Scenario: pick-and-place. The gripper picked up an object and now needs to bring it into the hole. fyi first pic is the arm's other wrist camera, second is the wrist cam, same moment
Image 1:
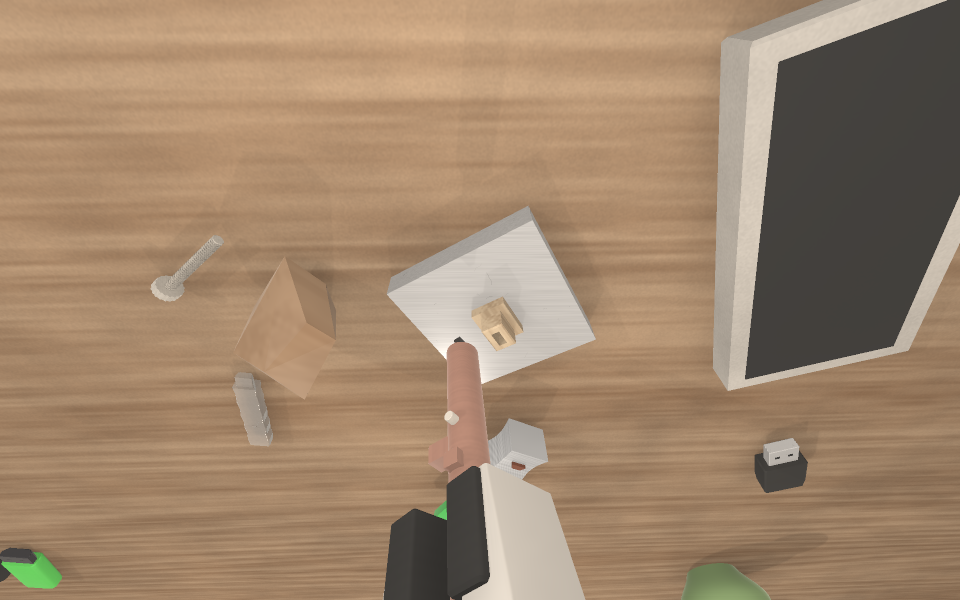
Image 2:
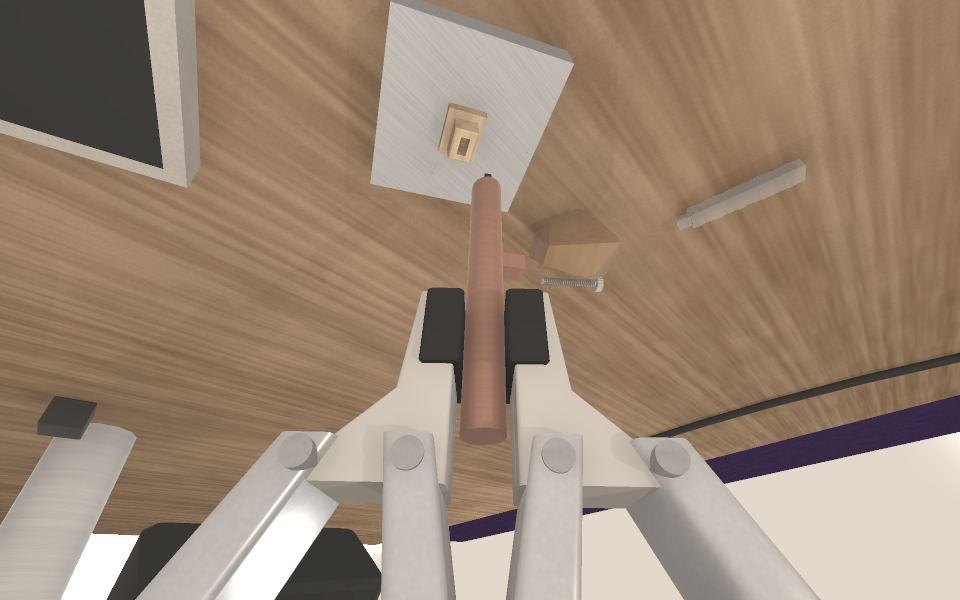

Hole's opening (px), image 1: [499, 338]
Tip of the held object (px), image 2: [486, 180]
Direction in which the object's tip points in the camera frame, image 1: [-0.08, -0.55, 0.83]
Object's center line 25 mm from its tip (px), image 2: [485, 244]
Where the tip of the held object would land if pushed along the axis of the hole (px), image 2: [485, 174]
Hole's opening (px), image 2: [463, 146]
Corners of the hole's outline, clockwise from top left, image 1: [491, 334], [498, 331], [507, 342], [499, 345]

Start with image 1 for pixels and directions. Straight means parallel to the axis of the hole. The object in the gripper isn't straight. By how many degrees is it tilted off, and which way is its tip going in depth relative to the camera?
4°, tip away from the camera

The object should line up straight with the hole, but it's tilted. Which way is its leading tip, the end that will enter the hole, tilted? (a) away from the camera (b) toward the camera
a
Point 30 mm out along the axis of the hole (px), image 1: [508, 435]

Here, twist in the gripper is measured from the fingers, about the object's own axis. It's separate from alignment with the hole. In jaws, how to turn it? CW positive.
-11°
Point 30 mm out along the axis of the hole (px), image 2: [469, 222]
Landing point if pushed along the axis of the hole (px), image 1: [461, 335]
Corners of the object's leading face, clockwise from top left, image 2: [484, 172], [491, 173], [488, 187], [481, 185]

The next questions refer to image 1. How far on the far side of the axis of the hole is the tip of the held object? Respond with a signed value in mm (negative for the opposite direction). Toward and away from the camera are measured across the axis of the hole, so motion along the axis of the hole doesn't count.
-2

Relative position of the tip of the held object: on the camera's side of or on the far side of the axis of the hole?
Camera's side
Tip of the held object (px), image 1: [461, 342]

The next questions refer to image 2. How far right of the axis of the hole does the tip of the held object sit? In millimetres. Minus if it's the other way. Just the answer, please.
5

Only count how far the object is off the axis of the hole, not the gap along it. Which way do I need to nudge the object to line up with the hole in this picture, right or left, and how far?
Left, 5 mm
